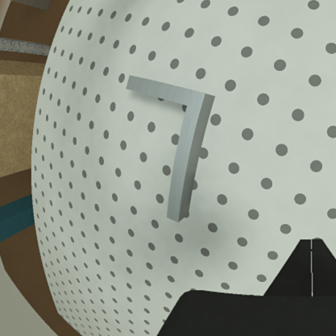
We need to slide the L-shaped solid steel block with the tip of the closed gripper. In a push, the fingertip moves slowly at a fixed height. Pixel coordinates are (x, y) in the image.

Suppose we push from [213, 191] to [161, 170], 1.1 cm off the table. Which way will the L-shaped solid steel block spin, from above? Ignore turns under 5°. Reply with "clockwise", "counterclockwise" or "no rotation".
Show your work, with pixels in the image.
In the image, it goes mostly left.
The center of mass is at [176, 130].
The push's line passes below the center of mass.
Pushing left, below the center of mass, turns it clockwise.
Answer: clockwise
